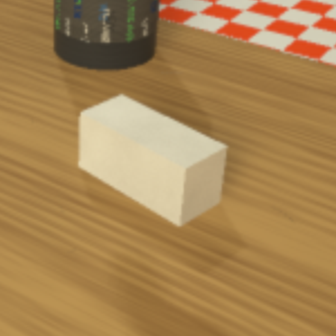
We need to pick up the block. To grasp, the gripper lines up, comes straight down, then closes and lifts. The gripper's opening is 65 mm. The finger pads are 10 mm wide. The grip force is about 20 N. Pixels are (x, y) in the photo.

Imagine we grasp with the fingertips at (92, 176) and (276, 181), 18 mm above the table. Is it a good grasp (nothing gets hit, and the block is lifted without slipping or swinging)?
No.
